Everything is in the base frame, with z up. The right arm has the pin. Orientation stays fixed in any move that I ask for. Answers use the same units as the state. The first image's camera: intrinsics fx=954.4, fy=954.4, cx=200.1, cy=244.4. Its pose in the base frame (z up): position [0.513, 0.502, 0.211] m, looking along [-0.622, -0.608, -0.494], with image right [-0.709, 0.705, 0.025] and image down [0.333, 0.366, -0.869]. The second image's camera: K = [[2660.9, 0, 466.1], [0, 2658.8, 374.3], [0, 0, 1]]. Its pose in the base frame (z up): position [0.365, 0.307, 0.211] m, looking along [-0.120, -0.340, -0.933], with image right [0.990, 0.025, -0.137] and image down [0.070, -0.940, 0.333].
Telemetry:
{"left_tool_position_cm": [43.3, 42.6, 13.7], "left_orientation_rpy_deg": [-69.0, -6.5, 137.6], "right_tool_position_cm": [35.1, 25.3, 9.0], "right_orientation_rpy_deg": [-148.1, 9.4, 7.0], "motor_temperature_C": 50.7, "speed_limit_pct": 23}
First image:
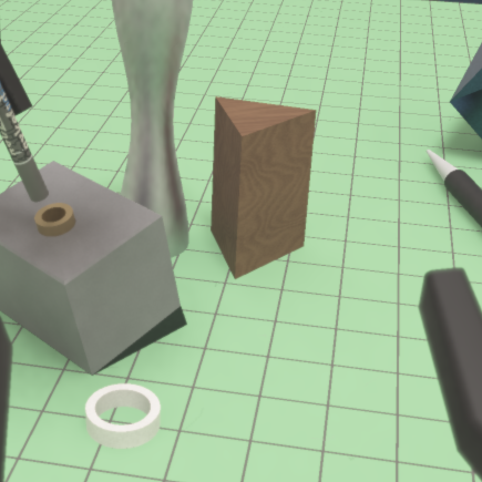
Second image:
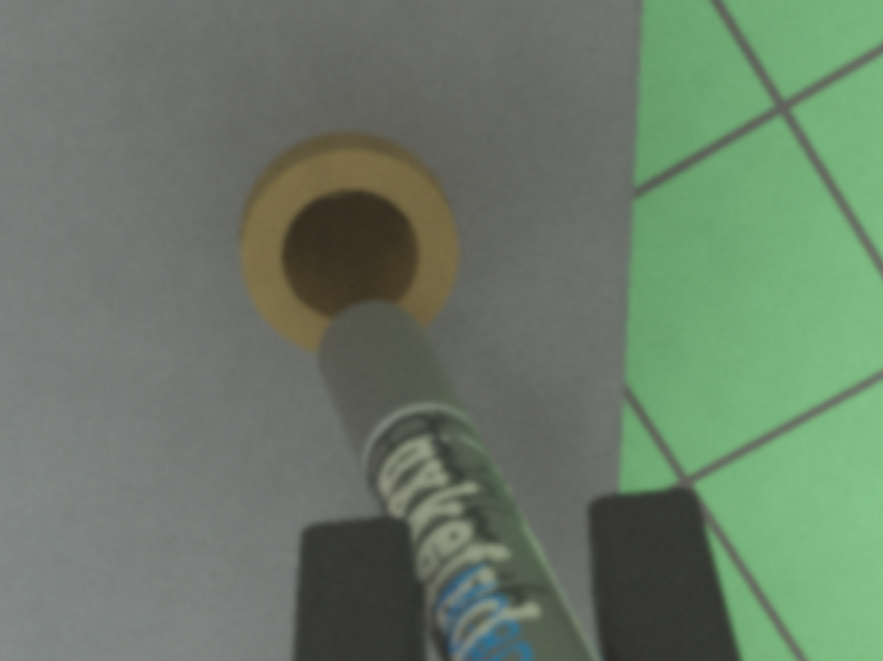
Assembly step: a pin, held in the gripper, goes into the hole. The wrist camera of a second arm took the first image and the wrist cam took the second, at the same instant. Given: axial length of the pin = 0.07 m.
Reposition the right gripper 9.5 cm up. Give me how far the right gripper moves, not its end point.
[0.0, 0.0, 9.5]
